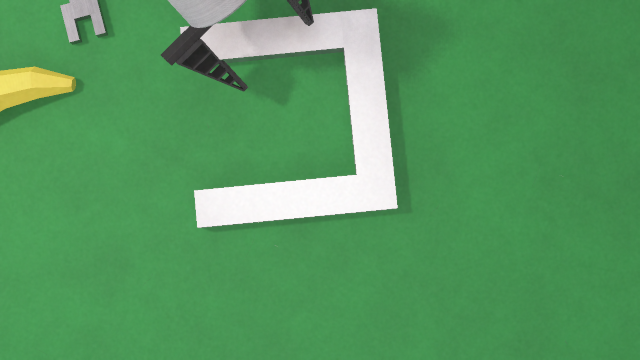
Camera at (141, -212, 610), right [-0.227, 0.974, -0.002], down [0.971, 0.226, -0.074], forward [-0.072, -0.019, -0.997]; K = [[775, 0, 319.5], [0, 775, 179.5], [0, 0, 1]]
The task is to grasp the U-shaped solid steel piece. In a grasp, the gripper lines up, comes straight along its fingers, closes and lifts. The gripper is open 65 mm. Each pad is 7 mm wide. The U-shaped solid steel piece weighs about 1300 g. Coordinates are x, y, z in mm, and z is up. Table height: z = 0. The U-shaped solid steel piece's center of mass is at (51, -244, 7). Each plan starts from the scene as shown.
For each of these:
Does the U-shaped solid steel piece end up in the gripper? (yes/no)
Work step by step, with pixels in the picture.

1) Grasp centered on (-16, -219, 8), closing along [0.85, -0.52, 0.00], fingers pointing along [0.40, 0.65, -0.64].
Open fingertips: (329, 70) and (387, 13)
Their height above the table: 8 mm
Way in: clear.
The fingers overlap it by 15 mm from their tips.
They meet a corner or a slope.
That's too steep for friction to hold.
Answer: no

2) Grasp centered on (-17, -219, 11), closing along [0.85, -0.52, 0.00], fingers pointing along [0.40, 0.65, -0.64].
Open fingertips: (329, 68) and (387, 10)
Their height above the table: 11 mm
Way in: clear.
The fingers overlap it by 9 mm from their tips.
They meet a corner or a slope.
That's too steep for friction to hold.
Answer: no
